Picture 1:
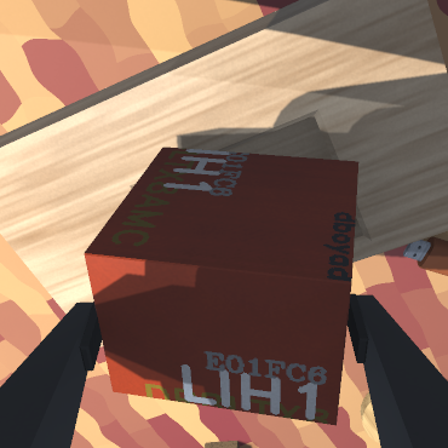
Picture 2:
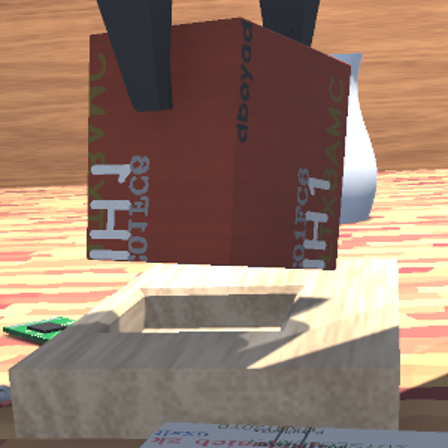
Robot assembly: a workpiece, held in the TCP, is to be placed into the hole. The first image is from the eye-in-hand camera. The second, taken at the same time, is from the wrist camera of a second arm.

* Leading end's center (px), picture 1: [258, 217]
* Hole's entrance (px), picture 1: [254, 214]
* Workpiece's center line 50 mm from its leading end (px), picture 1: [219, 335]
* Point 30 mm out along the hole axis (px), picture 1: [252, 271]
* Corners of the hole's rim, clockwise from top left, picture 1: [138, 188], [314, 117], [364, 238], [204, 293]
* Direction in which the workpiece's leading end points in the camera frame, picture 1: [0.18, -0.52, 0.84]
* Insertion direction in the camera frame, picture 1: [0.01, -0.52, 0.85]
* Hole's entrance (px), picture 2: [202, 307]
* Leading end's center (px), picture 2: [216, 265]
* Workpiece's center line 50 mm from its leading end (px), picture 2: [225, 62]
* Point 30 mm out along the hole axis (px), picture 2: [197, 193]
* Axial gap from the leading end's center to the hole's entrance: 11.8 mm
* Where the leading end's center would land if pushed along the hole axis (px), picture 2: [218, 309]
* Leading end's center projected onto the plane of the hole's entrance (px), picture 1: [258, 198]
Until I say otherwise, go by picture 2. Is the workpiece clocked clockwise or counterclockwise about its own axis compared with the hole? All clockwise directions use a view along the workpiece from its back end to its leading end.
Clockwise
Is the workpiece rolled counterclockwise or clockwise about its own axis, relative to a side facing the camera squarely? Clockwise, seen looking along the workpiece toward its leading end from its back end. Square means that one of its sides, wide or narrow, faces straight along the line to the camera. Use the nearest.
Clockwise
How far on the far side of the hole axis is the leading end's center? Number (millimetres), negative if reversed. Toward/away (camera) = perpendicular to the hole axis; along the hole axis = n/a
-4.7
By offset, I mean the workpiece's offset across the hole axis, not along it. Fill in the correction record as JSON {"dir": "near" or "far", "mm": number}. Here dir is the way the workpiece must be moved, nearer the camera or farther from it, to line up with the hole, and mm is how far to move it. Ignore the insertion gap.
{"dir": "far", "mm": 4.7}
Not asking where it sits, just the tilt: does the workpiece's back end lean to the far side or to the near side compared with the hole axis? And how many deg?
Far side, 8°
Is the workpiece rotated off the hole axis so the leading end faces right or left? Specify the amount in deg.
Left, 5°
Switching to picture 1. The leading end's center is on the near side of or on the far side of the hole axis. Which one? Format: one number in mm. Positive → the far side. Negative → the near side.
-6.1
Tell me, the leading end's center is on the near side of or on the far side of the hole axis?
Near side
